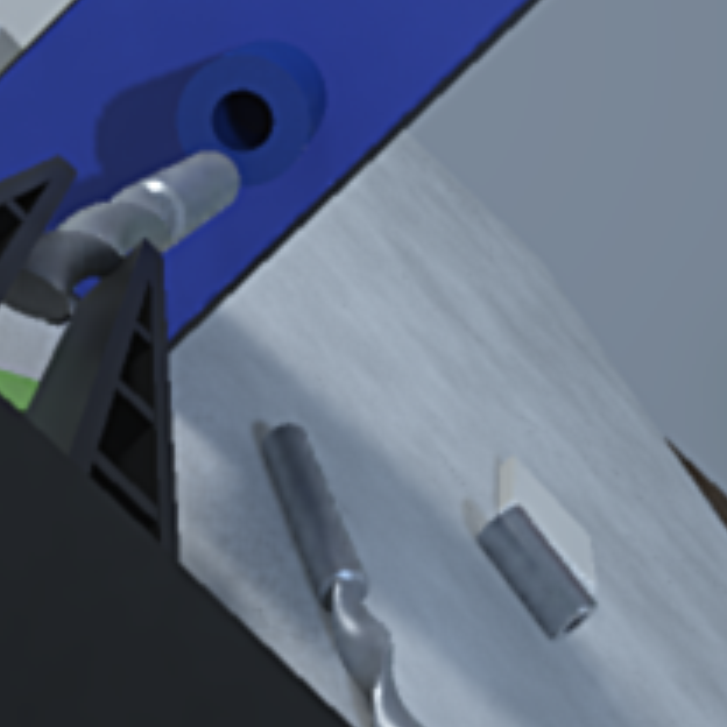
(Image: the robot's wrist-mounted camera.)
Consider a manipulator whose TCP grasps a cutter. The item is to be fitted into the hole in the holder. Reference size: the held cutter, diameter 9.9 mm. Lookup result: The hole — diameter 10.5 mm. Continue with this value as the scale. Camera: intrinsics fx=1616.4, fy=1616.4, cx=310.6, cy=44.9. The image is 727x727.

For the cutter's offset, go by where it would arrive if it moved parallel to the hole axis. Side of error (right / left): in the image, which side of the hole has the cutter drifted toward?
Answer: Left
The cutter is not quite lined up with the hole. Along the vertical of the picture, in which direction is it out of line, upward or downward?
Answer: Downward
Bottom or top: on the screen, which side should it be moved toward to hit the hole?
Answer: top
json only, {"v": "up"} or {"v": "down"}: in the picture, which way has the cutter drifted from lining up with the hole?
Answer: {"v": "down"}
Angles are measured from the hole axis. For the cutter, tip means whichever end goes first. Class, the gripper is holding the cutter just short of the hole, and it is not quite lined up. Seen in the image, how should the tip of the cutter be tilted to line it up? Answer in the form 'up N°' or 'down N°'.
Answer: up 2°
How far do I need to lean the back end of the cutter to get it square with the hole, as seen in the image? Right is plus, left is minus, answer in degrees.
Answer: 2°
